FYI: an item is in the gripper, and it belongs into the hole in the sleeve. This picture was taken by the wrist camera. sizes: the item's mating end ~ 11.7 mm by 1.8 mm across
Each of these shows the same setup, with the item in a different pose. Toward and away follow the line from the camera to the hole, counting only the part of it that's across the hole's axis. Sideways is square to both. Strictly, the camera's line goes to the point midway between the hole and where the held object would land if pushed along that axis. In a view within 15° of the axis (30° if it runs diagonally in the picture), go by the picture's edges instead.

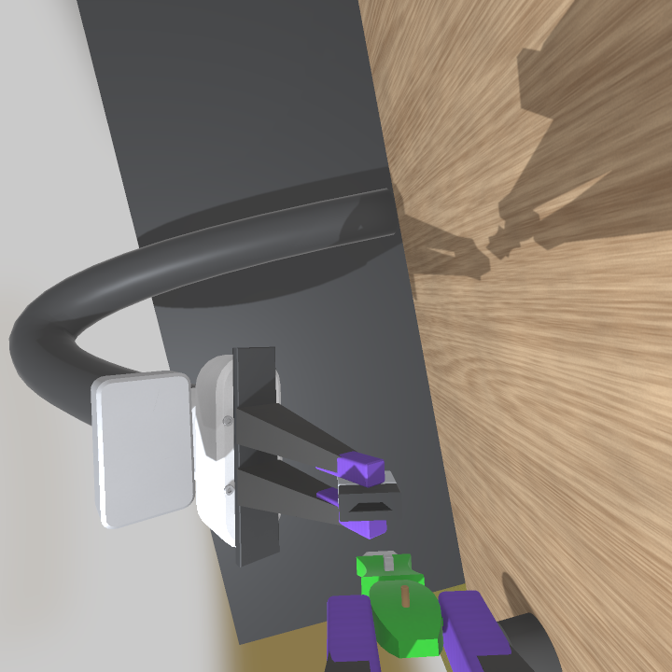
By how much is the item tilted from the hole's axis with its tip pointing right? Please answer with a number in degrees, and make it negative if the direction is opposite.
-3

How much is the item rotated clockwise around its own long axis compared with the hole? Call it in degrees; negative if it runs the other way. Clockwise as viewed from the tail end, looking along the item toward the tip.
0

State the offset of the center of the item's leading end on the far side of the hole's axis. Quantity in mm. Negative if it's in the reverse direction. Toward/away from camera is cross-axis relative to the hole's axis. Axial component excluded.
5.0

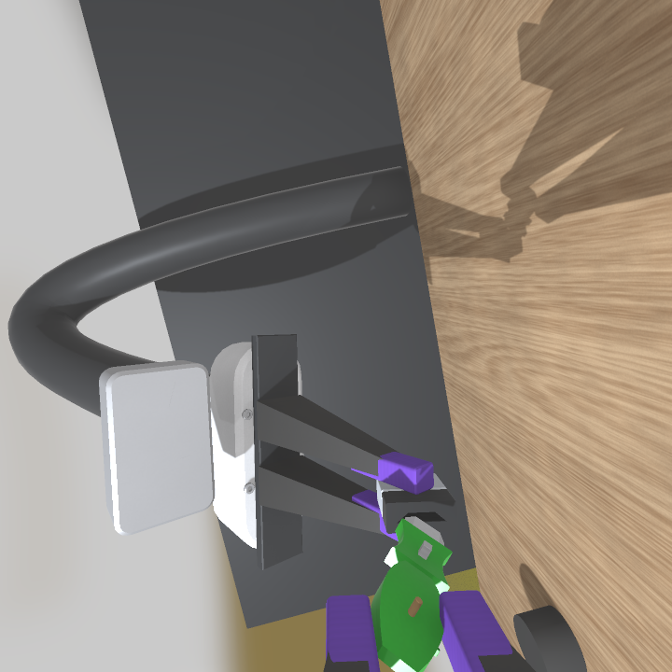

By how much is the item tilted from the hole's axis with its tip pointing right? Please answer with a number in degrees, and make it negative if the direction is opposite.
18

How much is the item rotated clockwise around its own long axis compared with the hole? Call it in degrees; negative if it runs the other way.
29

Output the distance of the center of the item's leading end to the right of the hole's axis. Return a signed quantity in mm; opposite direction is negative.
-0.1

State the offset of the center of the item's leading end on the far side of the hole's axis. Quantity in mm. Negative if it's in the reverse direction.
-0.3

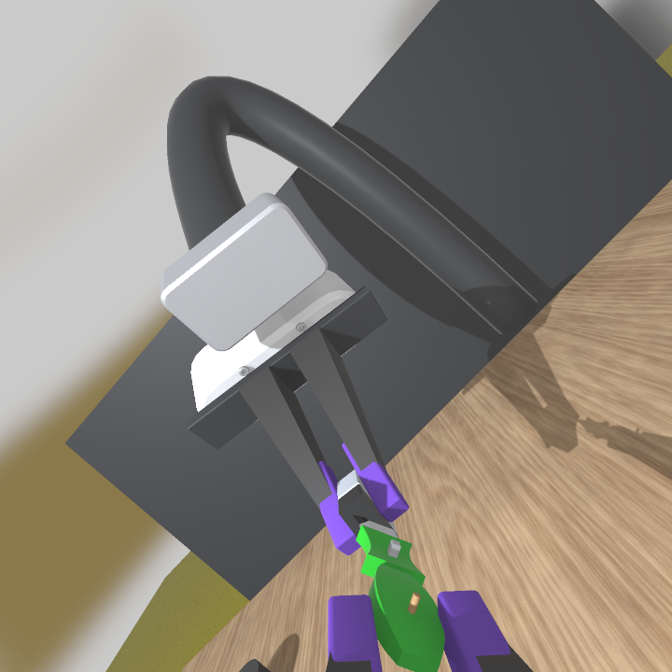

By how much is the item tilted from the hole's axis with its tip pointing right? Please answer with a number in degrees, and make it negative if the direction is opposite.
0

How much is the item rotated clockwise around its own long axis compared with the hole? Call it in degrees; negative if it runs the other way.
-32

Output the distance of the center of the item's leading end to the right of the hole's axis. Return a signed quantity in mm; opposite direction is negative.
2.8

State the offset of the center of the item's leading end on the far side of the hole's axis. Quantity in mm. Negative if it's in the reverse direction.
-3.8

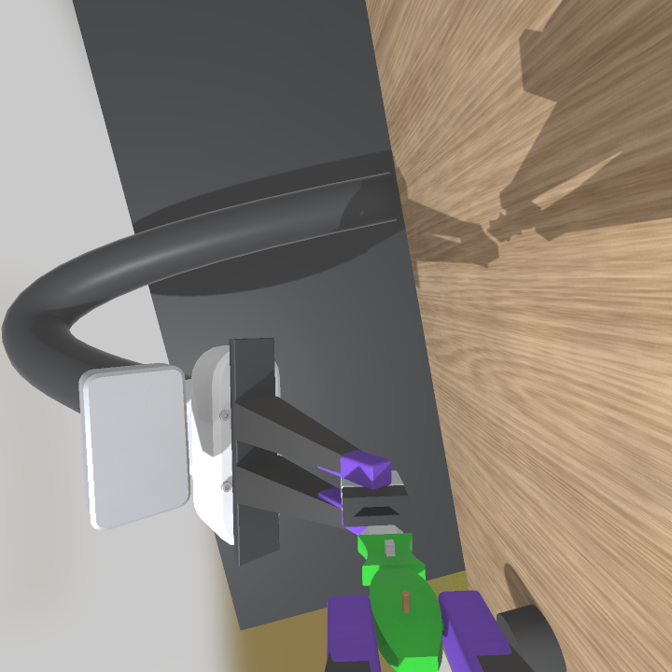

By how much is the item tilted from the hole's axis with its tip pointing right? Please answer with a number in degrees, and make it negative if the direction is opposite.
0

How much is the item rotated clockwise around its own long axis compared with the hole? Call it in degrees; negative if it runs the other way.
0

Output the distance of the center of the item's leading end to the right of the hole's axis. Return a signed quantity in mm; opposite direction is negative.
0.0

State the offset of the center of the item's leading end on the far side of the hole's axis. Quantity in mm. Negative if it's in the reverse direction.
0.0

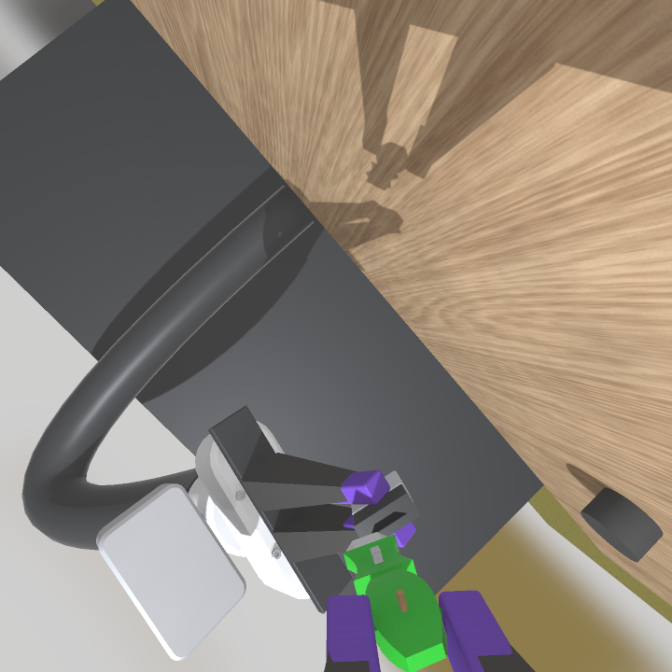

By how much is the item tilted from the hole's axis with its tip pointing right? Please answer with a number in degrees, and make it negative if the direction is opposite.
-8

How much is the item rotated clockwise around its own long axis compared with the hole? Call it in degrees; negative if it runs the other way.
17

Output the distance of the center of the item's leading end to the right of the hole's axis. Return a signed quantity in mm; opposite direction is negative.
-7.5

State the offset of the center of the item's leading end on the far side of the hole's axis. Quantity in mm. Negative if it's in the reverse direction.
-6.6

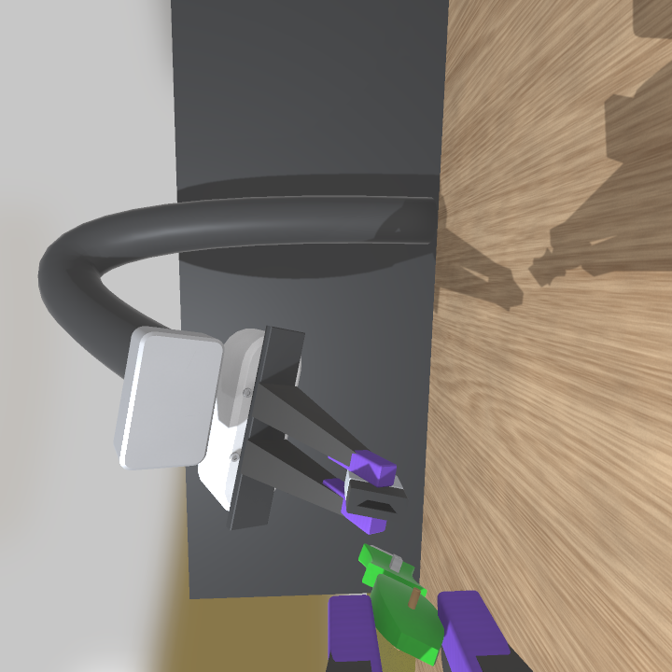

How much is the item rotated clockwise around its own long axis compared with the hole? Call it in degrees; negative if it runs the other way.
13

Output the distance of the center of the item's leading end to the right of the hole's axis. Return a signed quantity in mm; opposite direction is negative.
-2.2

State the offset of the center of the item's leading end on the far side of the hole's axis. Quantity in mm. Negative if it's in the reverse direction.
0.4

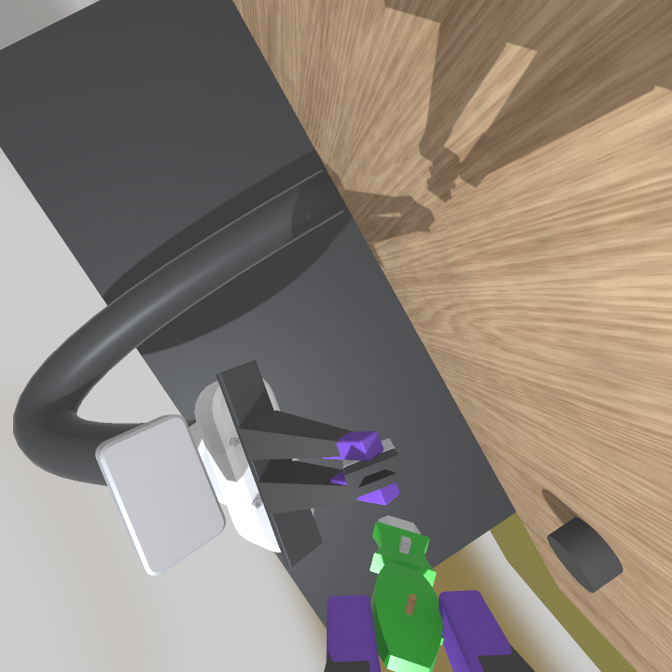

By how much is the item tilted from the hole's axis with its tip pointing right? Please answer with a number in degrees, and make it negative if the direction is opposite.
9

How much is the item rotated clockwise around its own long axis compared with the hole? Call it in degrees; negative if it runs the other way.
34

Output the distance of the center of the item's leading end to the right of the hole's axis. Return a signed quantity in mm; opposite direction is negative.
2.3

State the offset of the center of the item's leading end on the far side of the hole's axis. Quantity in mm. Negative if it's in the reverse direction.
3.1
